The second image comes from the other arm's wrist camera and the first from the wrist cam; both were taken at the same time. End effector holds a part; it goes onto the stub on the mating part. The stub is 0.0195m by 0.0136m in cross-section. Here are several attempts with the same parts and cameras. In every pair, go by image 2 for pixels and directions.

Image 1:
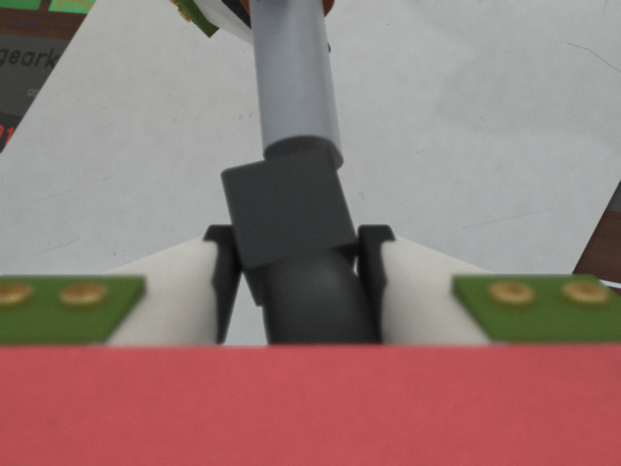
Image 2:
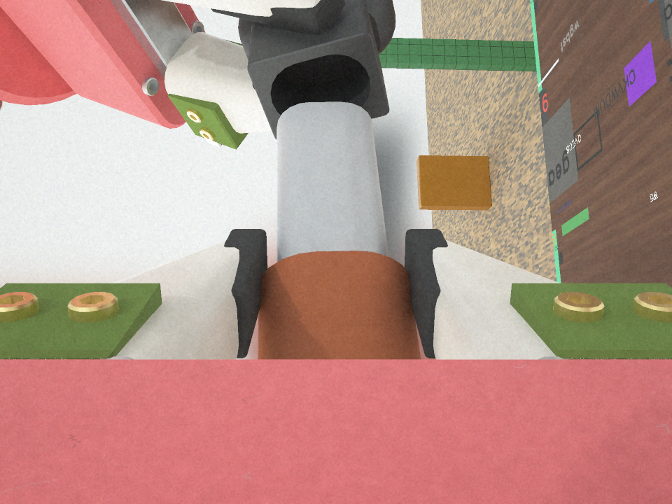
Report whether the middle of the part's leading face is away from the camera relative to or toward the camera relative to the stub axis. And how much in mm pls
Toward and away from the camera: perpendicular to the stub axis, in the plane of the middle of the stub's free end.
Toward, 5.3 mm
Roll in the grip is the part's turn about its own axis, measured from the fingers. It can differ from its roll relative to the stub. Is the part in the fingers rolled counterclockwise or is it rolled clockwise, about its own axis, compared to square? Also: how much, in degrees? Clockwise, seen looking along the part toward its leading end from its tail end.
Counterclockwise, 2 degrees
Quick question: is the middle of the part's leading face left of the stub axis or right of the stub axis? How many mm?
Left, 0.4 mm
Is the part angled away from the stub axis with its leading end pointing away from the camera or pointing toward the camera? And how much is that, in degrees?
Toward, 9 degrees
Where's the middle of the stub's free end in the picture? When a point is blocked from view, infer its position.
(324, 128)

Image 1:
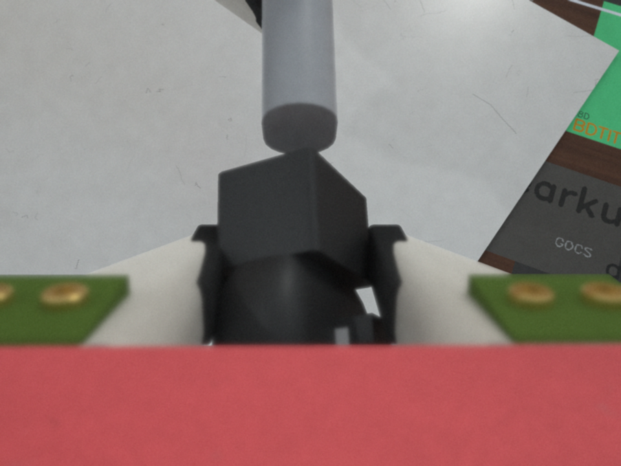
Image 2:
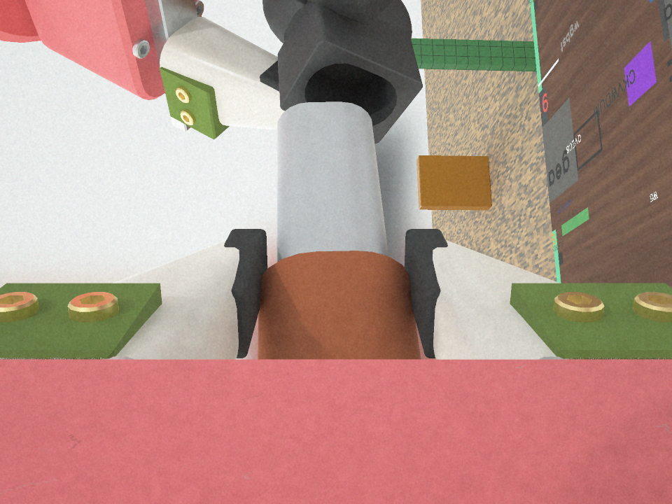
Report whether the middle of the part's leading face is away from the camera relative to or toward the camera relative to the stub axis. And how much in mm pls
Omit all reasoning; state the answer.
Toward, 0.2 mm
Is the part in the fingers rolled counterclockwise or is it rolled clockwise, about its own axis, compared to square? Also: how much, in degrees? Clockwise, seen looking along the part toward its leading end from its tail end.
Counterclockwise, 28 degrees
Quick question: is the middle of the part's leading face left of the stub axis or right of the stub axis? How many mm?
Right, 6.0 mm
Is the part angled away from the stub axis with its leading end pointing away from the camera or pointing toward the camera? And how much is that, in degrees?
Toward, 1 degree
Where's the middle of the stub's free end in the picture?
(324, 128)

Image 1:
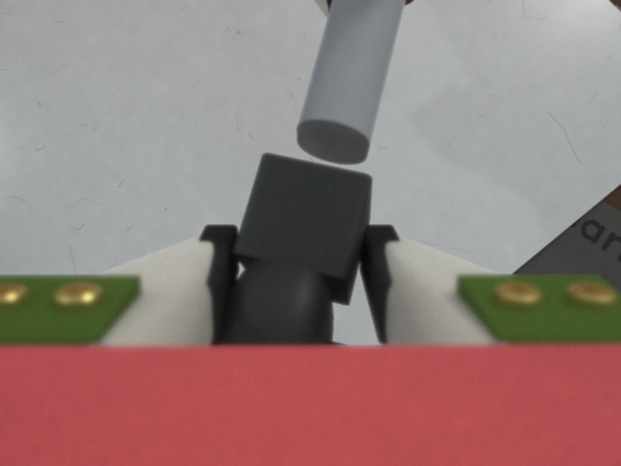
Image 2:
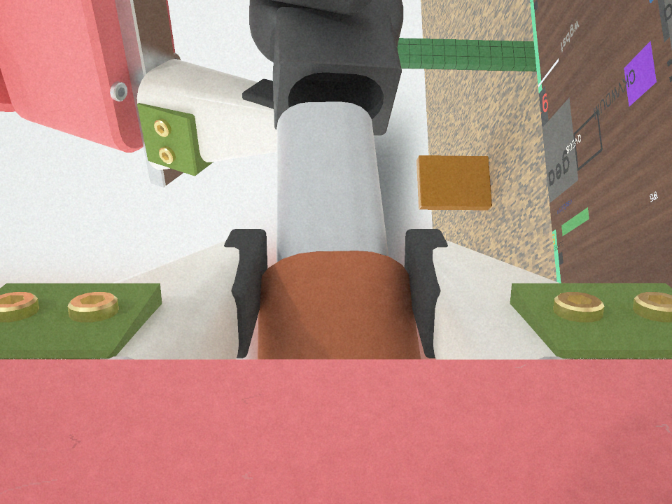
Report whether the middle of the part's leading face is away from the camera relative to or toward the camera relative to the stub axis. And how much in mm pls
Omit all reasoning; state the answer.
Away, 0.2 mm
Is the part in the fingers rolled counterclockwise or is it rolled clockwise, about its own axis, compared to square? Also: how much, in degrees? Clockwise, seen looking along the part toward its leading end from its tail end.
Counterclockwise, 6 degrees
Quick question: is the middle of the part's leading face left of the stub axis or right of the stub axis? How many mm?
Right, 2.7 mm
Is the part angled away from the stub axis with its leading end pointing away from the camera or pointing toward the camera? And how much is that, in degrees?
0 degrees
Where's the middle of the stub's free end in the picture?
(324, 128)

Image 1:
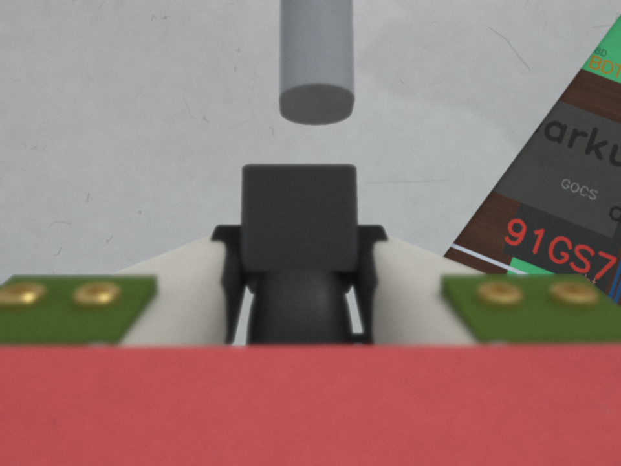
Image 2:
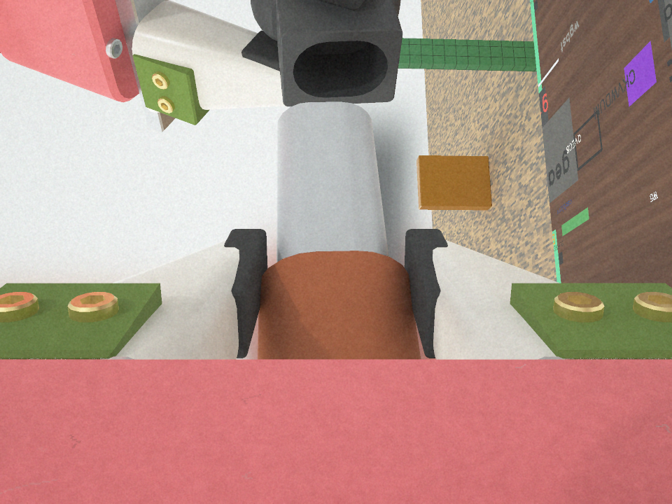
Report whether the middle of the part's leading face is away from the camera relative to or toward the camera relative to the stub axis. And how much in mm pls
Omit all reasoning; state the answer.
Toward, 2.8 mm
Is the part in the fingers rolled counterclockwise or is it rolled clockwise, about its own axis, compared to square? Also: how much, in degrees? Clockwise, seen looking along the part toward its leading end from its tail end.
0 degrees
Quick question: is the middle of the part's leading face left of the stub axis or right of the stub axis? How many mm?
Right, 4.2 mm
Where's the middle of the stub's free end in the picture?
(324, 128)

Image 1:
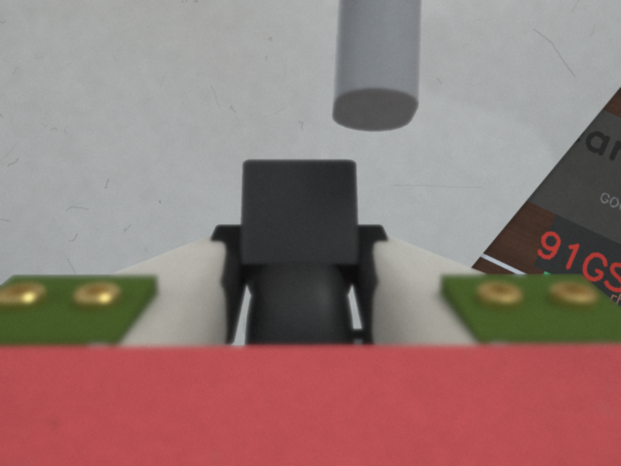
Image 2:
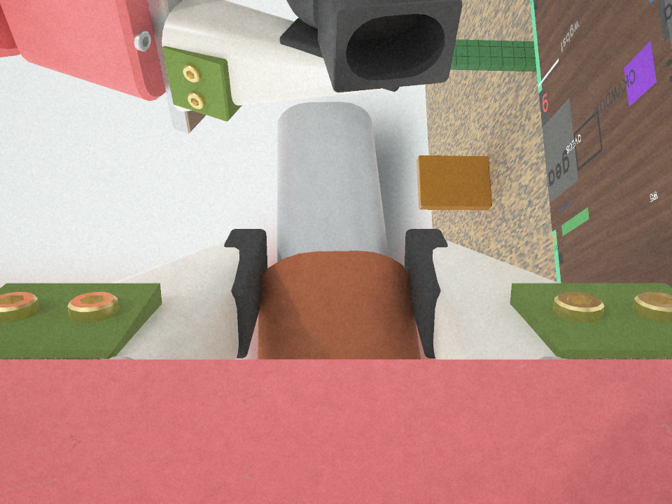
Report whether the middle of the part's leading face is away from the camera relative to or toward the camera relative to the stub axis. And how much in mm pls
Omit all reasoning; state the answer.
Toward, 9.5 mm
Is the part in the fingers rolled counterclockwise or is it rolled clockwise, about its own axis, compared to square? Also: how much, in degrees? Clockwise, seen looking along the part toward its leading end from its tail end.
0 degrees
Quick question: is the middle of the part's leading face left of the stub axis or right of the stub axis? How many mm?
Right, 16.0 mm
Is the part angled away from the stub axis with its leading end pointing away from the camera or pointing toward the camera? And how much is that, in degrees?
Toward, 2 degrees
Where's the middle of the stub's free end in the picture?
(324, 128)

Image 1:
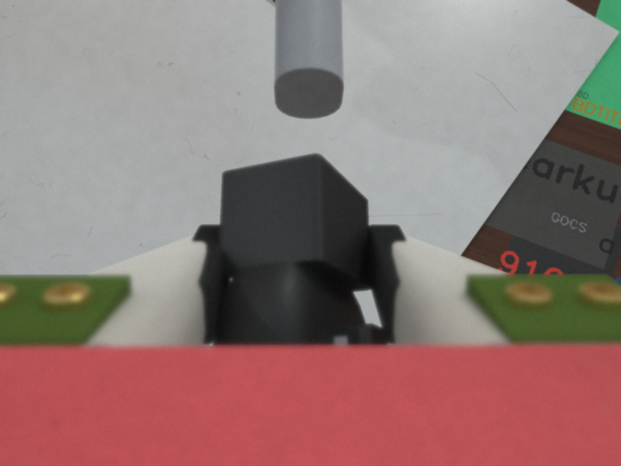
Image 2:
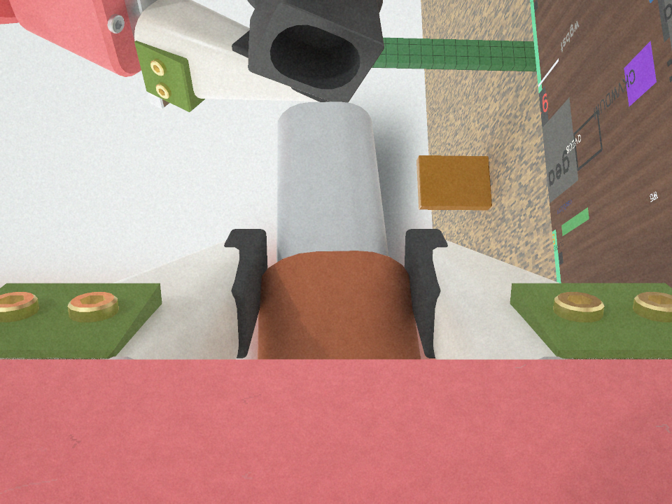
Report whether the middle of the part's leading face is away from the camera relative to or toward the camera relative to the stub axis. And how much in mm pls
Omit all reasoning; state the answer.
Toward, 2.0 mm
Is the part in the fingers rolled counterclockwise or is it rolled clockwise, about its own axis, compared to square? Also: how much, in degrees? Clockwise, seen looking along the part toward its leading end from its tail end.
Counterclockwise, 25 degrees
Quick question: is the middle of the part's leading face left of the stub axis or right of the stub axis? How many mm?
Left, 1.1 mm
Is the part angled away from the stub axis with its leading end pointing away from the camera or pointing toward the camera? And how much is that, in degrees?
0 degrees
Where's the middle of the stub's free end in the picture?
(324, 128)
